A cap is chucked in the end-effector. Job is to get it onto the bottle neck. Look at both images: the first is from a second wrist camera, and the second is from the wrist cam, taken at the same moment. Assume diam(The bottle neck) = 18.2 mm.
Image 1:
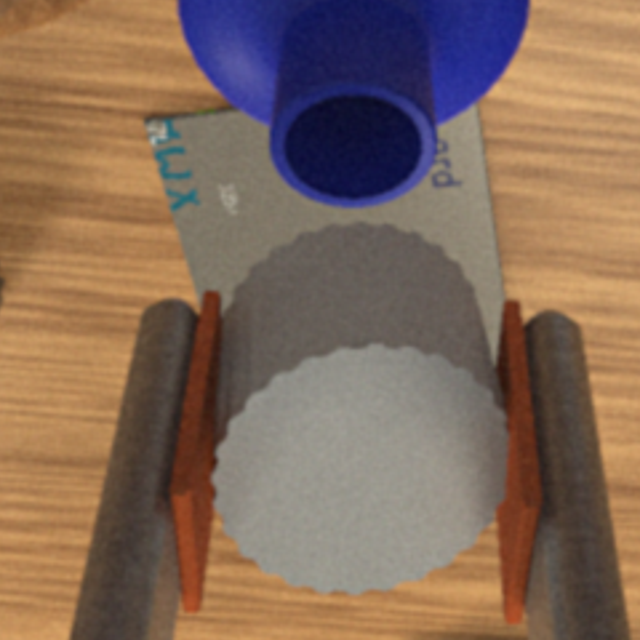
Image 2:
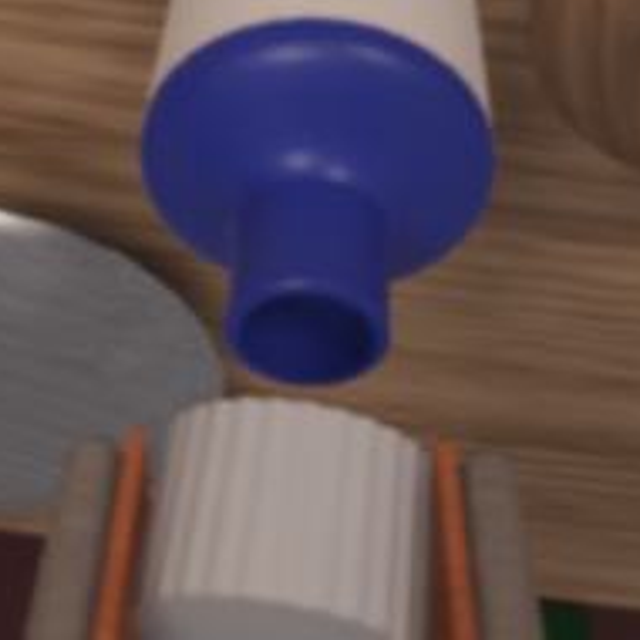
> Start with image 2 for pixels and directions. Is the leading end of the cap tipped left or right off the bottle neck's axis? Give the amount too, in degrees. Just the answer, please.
Right, 4.6°
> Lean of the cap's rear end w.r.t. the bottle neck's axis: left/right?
Left
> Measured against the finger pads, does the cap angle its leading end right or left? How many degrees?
Right, 6.3°
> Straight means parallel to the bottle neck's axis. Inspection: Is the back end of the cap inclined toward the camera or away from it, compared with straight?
The back end is inclined 10.4° away from the camera.
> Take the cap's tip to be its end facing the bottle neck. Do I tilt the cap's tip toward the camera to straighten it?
No.
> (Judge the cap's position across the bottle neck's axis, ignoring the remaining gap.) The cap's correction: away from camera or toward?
Away from the camera.
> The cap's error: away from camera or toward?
Toward the camera.
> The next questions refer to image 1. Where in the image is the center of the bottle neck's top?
[353, 148]
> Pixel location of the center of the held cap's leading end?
[351, 335]
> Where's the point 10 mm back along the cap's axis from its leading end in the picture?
[360, 427]
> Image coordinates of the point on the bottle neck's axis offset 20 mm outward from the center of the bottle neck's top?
[352, 318]
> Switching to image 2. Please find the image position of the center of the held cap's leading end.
[300, 458]
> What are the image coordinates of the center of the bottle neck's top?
[306, 338]
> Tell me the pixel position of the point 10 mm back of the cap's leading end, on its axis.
[284, 584]
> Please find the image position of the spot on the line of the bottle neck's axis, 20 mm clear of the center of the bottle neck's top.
[296, 533]
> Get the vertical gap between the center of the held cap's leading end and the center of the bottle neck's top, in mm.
16.8 mm
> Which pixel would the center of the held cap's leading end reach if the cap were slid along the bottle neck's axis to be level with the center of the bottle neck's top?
[308, 299]
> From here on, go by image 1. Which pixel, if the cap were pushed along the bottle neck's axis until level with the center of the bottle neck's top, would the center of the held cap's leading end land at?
[352, 193]
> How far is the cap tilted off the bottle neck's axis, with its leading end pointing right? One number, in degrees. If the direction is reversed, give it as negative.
-4.8
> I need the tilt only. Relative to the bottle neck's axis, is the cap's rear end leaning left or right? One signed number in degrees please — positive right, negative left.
4.8
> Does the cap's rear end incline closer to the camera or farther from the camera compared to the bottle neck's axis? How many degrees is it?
Closer, 10.3°
